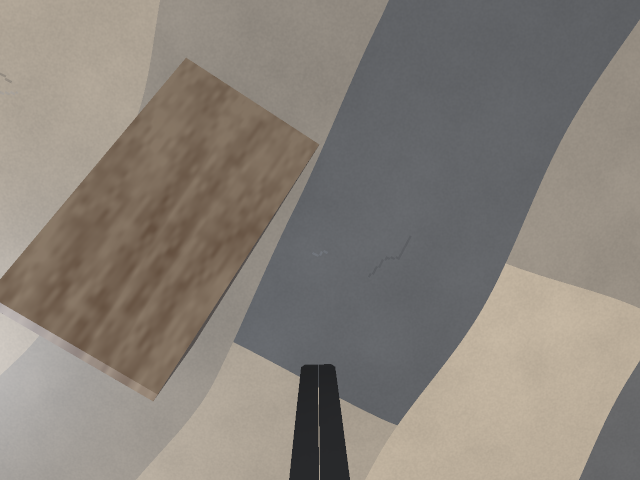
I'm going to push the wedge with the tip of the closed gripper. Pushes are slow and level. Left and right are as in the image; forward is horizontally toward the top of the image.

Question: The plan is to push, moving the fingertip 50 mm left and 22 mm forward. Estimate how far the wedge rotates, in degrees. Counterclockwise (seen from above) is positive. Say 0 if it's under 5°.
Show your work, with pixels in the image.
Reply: The push goes from (318, 369) to (141, 297).
In the image, it goes mostly left.
The center of mass is at (160, 243). Projected to the push's height, it's at (165, 240).
The push's line passes below the center of mass.
Pushing left, below the center of mass, turns it clockwise.
Answer: -27

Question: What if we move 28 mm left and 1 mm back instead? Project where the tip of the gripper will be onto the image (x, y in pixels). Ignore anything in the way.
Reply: (221, 371)
